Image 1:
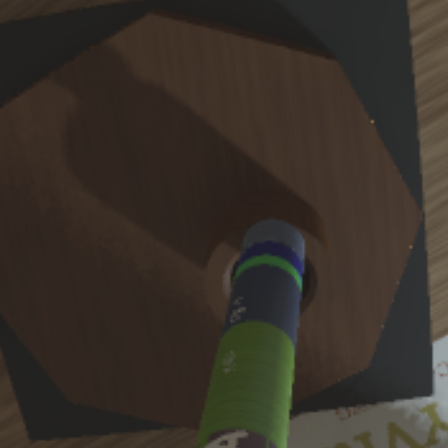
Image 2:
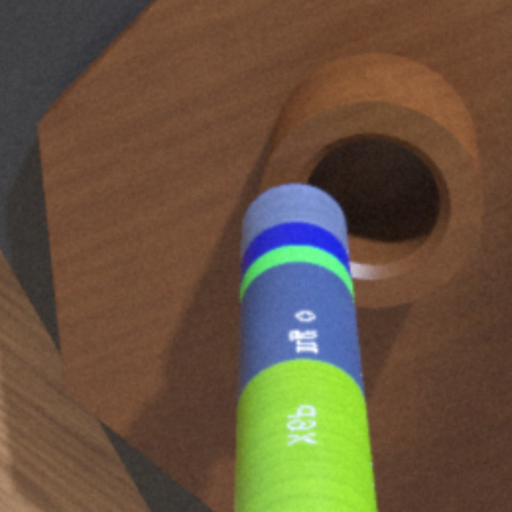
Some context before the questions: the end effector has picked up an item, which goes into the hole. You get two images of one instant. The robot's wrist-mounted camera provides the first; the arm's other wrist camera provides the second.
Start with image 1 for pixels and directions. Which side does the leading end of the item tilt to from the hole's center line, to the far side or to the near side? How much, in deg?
Near side, 4°
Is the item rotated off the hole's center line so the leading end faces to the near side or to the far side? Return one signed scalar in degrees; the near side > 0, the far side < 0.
4
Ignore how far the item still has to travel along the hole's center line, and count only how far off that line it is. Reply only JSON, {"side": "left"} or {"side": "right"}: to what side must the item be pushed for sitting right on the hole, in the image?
{"side": "left"}
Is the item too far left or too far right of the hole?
right
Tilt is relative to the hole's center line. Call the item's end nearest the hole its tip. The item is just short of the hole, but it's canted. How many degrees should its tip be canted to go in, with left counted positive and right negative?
+6°
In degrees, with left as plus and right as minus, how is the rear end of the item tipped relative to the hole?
+6°
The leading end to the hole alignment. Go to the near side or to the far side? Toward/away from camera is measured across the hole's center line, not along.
Far side
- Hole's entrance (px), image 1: x=270, y=283
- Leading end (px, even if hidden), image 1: x=273, y=245
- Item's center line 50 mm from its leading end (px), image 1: x=257, y=349
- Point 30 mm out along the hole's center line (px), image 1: x=272, y=336
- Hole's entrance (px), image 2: x=371, y=208
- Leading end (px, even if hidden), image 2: x=294, y=227
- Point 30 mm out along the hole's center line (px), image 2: x=366, y=288
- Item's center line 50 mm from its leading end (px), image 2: x=301, y=405
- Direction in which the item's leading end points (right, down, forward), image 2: [-0.11, -0.48, 0.87]
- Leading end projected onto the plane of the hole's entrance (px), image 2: x=295, y=220
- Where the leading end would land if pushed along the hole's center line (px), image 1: x=273, y=241
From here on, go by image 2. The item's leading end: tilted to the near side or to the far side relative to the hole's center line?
Near side
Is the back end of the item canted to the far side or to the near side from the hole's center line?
Far side
